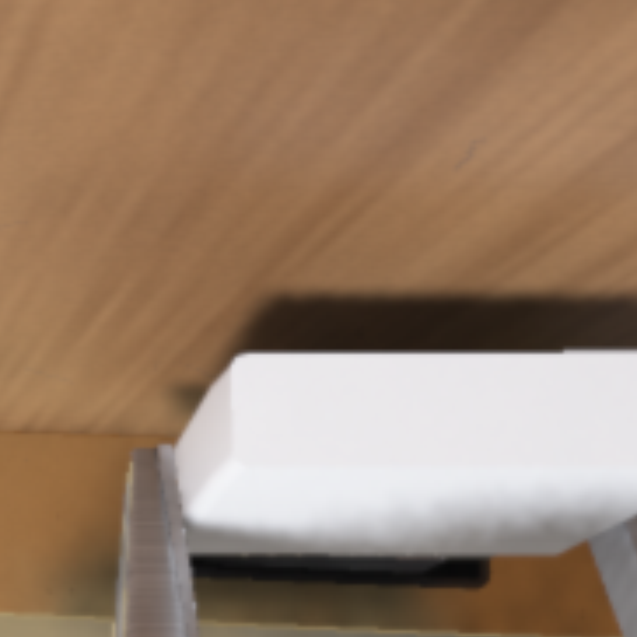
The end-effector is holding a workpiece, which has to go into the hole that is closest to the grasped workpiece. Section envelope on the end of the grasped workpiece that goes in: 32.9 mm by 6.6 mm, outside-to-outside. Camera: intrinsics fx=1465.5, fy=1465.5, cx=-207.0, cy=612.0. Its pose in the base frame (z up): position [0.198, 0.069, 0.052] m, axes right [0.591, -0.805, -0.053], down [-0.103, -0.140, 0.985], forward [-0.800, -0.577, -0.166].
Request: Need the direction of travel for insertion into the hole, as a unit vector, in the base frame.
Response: [-0.78, -0.63, 0.00]

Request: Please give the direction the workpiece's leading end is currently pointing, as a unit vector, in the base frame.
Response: [-0.75, -0.66, 0.00]

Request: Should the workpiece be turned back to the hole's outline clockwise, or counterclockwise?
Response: clockwise

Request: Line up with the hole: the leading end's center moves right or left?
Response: Right

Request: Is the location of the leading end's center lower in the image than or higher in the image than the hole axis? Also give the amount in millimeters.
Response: 0 mm

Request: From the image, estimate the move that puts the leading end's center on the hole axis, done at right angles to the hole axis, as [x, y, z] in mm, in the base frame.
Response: [1.9, -2.3, -0.5]
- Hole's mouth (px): (332, 544)
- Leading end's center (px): (335, 527)
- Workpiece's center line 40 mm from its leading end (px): (471, 414)
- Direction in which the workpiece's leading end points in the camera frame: [0.09, 0.17, 0.98]
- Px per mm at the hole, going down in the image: 8.5
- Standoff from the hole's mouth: 11 mm
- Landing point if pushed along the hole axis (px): (306, 548)
